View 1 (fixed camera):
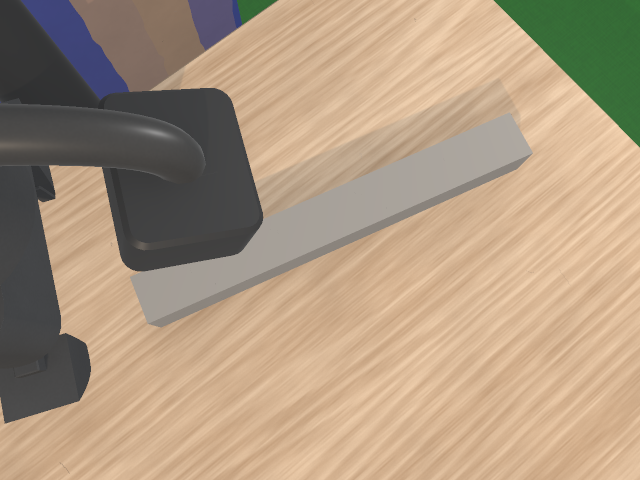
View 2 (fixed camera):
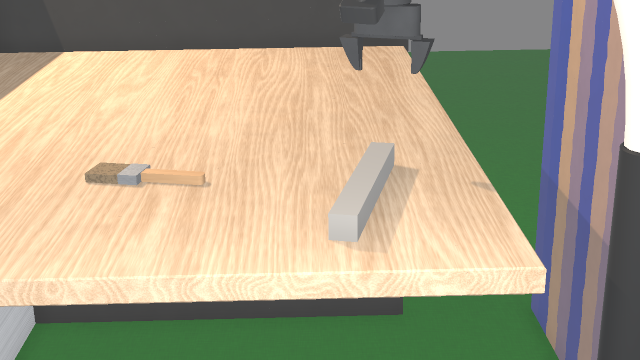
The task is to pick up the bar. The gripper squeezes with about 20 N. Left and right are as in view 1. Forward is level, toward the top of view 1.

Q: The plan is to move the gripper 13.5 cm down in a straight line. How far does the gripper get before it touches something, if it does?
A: About 12.7 cm
